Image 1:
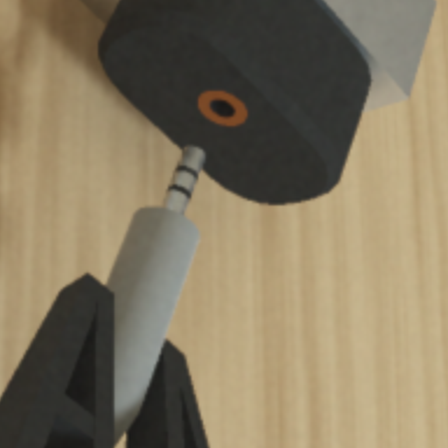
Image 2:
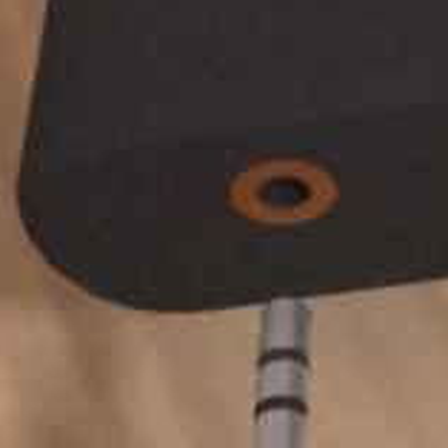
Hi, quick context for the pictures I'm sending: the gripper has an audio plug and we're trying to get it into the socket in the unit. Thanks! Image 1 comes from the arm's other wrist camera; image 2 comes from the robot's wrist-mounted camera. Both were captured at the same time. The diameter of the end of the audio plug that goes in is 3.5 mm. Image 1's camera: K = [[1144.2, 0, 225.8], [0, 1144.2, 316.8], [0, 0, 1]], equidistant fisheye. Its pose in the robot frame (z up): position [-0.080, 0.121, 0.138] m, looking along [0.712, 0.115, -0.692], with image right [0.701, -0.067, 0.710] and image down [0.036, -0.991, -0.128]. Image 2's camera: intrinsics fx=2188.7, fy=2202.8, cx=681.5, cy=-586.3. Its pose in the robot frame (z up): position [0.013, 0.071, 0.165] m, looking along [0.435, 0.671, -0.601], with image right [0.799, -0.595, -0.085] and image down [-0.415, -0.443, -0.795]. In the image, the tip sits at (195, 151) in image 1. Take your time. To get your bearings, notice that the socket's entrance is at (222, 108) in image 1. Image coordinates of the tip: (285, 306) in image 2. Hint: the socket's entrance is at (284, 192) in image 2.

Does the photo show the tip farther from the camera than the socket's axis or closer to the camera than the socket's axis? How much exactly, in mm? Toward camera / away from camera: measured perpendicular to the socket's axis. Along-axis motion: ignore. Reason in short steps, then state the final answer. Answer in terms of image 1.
Image 1: tip at (195, 151), socket at (222, 108)
Image 2: tip at (285, 306), socket at (284, 192)
Let g be the gap along the axis, d the offset away from image 1's camera, and s the offset to the right in image 1
s ≈ -1.2 mm
In image 1 it looks 7.2 mm out along the axis: 0.79 g + 0.61 d = 7.2
In image 2 it looks 0.6 mm across the axis (right is positive): 0.72 d + 0.69 s = 0.6
Solving: g = 7.6 mm, d = 2.0 mm
Answer: farther, 2.0 mm
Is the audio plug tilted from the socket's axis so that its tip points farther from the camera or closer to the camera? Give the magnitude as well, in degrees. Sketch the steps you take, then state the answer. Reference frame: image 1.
If it were straight, the audio plug would be seen about 55° from end-on
It's seen about 54° from end-on
Its back end leans 55 - 54 = 1° closer to the camera, so its tip points farther from the camera
Answer: farther, 1 deg
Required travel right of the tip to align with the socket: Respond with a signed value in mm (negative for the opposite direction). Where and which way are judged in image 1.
1.2
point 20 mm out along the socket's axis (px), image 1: (177, 215)
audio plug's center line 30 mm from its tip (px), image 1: (129, 326)
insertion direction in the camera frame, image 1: [0.31, -0.83, 0.47]
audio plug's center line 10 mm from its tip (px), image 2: (279, 442)
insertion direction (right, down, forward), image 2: [-0.10, -0.59, 0.80]
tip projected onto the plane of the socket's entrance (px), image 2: (291, 210)
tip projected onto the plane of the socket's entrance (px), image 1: (211, 112)
